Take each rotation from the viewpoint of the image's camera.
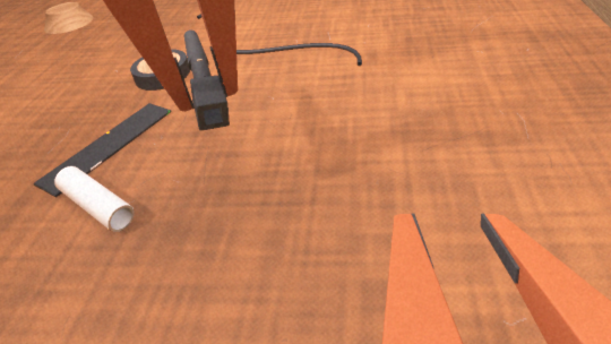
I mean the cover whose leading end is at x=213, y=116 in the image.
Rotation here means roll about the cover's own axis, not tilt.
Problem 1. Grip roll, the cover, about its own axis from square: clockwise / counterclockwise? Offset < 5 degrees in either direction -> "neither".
clockwise
